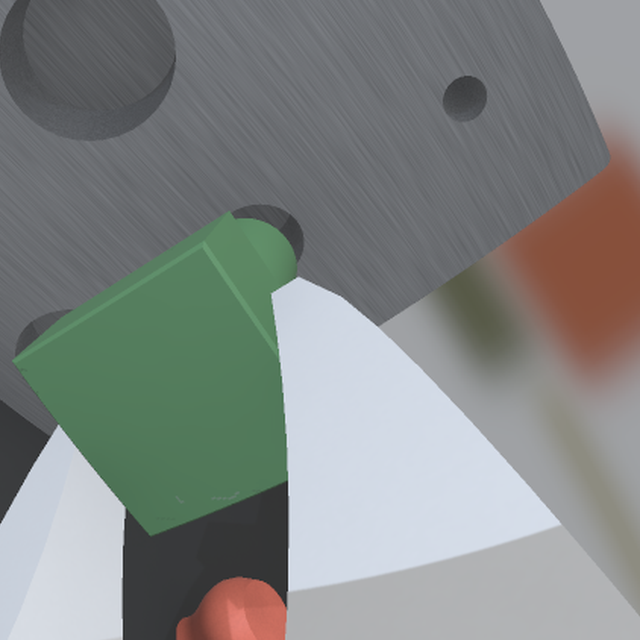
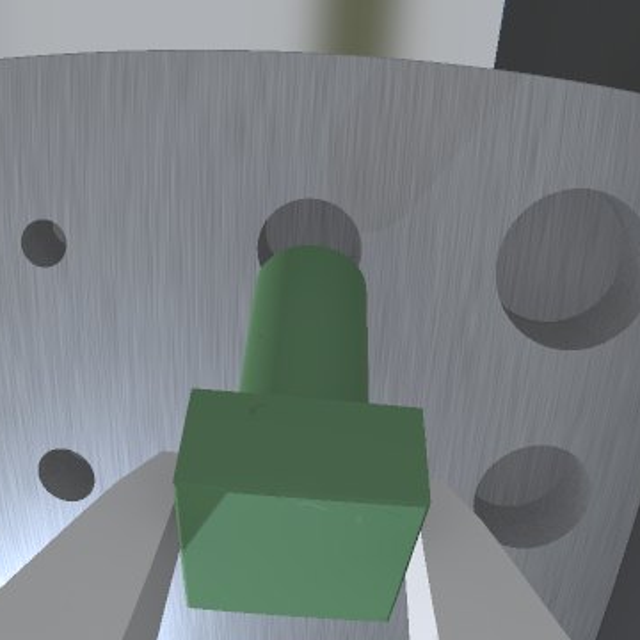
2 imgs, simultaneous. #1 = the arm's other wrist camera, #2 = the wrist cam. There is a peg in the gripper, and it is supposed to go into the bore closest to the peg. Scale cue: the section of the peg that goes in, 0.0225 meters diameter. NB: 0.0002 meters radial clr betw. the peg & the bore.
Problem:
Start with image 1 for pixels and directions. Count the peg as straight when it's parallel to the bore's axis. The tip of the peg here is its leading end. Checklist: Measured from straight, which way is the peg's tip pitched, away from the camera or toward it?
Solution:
The tip is pitched 18° away from the camera.

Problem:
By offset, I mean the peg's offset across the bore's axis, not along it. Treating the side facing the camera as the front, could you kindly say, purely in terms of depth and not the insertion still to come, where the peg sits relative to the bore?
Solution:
In front of it

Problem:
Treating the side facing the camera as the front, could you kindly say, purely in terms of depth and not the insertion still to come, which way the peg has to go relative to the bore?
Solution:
Toward the back

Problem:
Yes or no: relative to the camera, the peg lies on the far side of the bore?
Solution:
No

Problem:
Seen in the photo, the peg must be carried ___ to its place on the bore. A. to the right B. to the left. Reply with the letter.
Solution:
A

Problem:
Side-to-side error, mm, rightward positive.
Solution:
-3.1 mm

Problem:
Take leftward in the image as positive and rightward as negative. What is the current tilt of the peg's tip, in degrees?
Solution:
-10°
